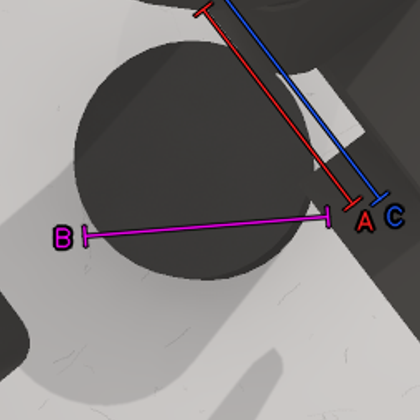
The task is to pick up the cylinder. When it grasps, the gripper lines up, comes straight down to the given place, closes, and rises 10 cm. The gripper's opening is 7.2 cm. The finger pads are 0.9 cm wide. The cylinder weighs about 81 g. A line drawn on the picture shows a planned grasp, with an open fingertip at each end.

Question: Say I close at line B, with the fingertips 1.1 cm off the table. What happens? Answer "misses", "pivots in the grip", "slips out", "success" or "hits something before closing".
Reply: success
